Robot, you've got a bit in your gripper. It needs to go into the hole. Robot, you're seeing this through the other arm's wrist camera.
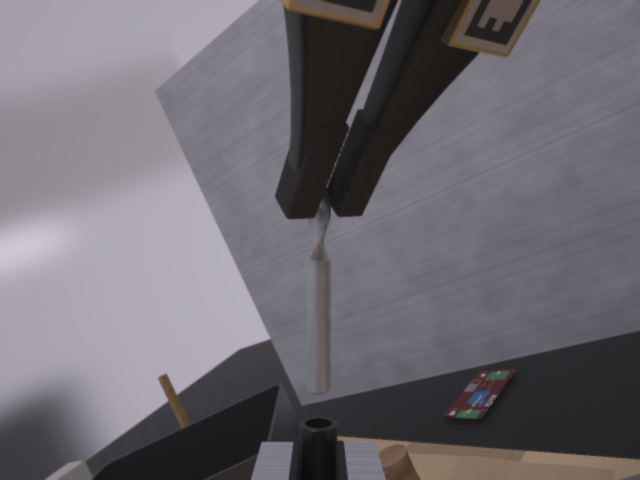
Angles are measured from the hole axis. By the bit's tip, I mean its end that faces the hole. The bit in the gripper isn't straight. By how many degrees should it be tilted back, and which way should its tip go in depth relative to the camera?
10°, tip toward the camera

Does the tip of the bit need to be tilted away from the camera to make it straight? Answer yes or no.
no

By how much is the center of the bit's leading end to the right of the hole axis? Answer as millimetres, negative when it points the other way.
0.0
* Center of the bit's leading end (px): (318, 390)
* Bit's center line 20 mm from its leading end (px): (318, 318)
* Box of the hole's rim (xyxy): [305, 418, 332, 428]
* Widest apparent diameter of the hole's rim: 27 px
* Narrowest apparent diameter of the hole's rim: 10 px
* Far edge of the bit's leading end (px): (318, 385)
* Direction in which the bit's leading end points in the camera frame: [0.00, 0.99, 0.12]
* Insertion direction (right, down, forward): [0.00, 1.00, -0.04]
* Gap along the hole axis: 8.8 mm
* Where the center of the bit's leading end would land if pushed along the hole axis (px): (318, 423)
